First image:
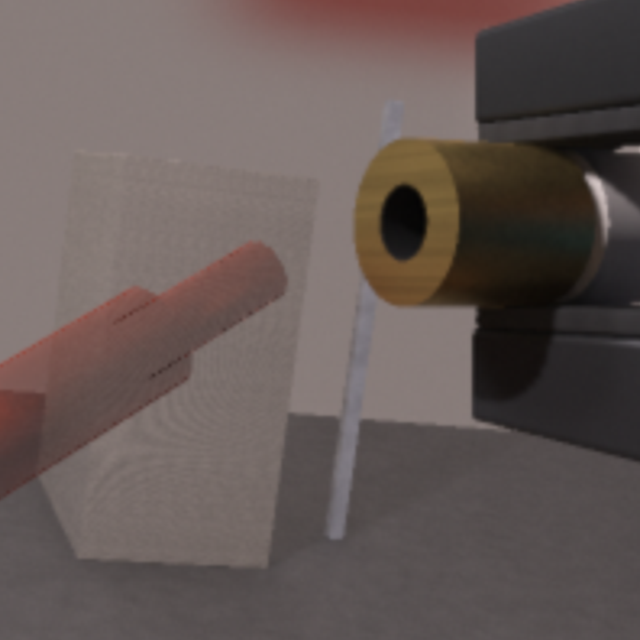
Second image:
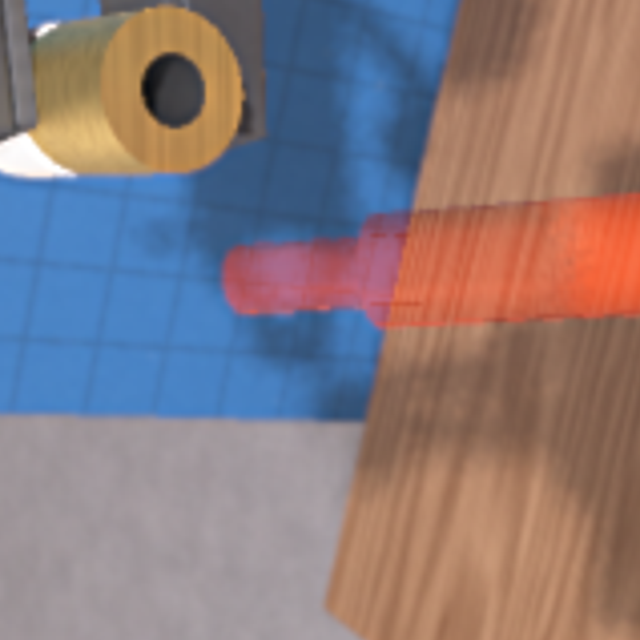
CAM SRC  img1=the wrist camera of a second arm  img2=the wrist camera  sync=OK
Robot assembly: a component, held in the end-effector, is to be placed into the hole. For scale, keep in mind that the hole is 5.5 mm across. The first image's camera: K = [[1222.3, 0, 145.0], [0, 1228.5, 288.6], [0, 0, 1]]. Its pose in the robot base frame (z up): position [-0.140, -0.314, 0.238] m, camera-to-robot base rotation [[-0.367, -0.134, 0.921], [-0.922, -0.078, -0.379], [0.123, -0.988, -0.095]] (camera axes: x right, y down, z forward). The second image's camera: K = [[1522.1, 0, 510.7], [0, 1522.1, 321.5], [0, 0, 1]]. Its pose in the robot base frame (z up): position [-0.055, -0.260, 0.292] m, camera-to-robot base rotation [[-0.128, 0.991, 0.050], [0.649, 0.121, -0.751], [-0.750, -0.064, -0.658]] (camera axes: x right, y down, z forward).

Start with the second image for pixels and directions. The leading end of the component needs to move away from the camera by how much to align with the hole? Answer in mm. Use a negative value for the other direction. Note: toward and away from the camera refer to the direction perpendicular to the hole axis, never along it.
-3.3

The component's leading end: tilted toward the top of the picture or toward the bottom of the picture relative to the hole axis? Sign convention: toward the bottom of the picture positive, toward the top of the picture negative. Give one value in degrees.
3.9

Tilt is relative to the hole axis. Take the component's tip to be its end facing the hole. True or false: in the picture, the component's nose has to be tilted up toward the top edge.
True

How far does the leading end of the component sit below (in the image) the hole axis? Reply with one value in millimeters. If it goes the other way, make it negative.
14.3

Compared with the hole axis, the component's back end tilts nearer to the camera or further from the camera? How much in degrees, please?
further, 26.7 degrees
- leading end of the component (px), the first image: (266, 268)
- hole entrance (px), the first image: (402, 222)
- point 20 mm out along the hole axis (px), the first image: (159, 216)
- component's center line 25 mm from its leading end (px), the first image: (20, 418)
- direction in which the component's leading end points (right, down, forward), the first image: [0.77, -0.45, 0.44]
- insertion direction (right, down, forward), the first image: [0.90, 0.00, 0.43]
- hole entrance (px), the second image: (174, 90)
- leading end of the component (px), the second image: (238, 279)
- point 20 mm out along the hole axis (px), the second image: (341, 75)
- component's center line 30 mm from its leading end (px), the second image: (619, 255)
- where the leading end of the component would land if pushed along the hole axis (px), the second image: (216, 278)
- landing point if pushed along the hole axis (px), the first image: (296, 268)
